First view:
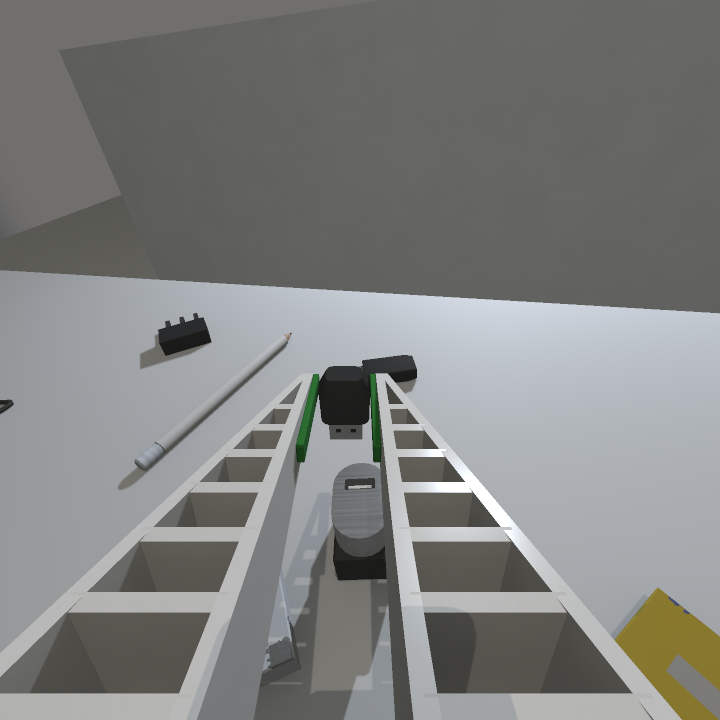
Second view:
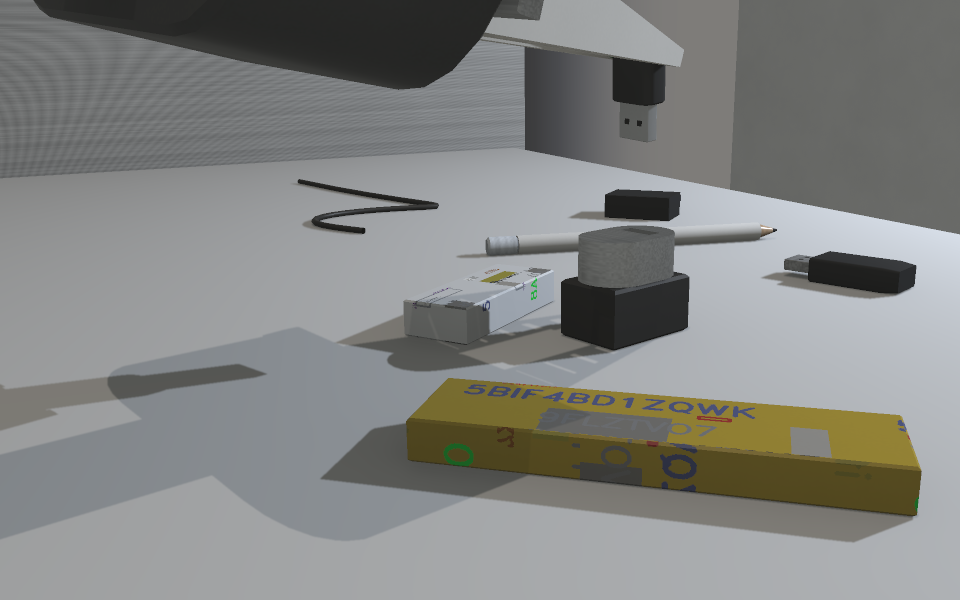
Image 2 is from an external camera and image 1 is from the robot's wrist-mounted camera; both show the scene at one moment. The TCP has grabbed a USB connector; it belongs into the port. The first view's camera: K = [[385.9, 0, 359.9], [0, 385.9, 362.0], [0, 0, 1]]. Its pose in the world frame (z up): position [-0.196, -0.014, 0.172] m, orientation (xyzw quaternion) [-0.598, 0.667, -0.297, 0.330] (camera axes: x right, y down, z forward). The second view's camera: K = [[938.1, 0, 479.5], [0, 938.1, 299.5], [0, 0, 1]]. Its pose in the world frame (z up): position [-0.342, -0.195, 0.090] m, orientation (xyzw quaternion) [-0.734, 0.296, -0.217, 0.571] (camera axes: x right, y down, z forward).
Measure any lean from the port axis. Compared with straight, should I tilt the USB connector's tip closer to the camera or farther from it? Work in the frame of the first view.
Closer to the camera.

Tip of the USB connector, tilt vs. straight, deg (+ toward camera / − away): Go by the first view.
-7.0°

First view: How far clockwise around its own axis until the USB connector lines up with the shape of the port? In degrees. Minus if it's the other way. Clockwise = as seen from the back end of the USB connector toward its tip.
0.0

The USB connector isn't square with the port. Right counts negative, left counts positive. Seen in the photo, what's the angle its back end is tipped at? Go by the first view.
-4.0°

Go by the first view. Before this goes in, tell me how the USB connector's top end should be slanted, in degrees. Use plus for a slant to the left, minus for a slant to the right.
+4.0°

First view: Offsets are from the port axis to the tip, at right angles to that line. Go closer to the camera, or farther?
Closer.
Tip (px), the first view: (346, 434)
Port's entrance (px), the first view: (359, 483)
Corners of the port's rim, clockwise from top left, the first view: (345, 479), (374, 477), (375, 488), (344, 489)
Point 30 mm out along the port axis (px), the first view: (352, 435)
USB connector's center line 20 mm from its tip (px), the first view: (344, 399)
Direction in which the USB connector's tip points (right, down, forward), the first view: [0.00, 0.72, 0.69]
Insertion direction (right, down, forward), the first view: [0.09, 0.79, 0.61]
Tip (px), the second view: (637, 138)
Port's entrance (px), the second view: (640, 231)
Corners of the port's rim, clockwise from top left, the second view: (620, 229), (630, 227), (660, 232), (649, 234)
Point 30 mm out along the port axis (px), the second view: (642, 138)
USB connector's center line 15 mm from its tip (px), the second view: (638, 91)
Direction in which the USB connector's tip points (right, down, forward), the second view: [0.05, 0.92, 0.38]
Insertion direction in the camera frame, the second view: [0.02, 0.97, 0.25]
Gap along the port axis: 29.8 mm
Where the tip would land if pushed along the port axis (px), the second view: (635, 230)
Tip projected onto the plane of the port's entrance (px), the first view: (353, 482)
